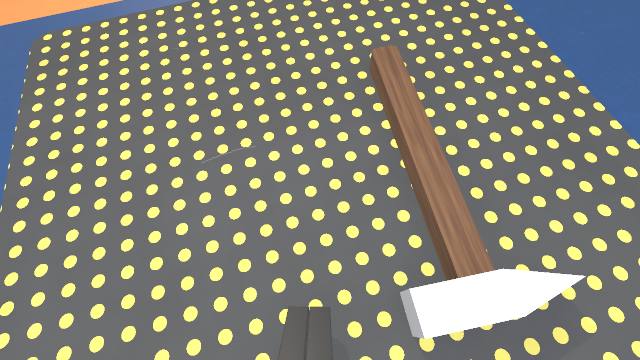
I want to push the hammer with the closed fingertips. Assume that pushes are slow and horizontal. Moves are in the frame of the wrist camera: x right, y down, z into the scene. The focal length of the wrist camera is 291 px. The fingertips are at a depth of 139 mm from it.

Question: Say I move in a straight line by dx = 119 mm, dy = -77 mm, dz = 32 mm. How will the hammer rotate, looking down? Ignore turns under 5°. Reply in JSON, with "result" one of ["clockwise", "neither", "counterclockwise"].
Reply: {"result": "clockwise"}
